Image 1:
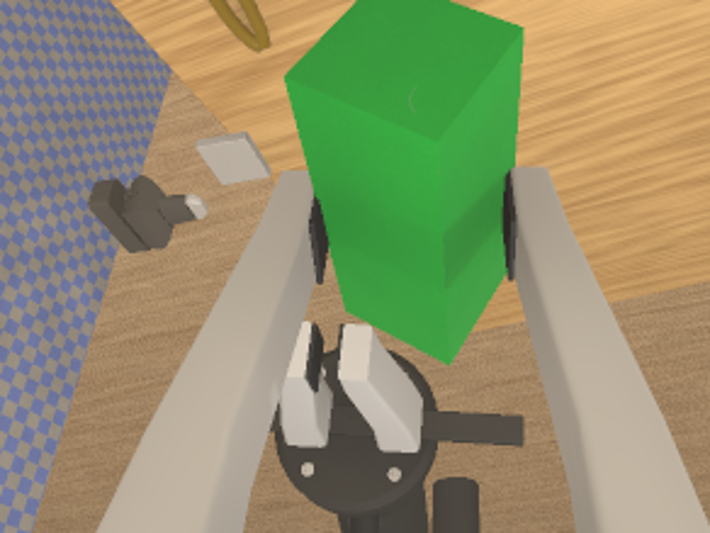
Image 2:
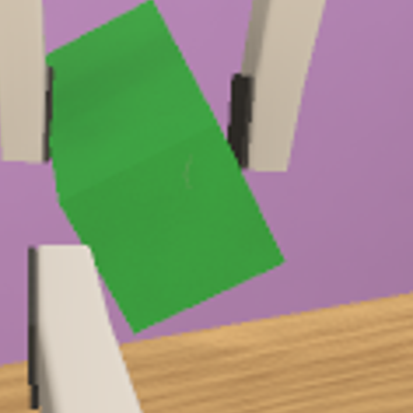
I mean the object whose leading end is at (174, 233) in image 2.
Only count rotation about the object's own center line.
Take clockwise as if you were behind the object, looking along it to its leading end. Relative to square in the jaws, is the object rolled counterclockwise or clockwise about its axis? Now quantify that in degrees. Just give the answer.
clockwise, 31 degrees
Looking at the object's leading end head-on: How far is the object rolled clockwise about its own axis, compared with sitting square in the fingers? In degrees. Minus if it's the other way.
-31
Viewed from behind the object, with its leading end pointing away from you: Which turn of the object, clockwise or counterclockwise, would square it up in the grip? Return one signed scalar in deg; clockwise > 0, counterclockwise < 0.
-31
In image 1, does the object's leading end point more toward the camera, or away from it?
away
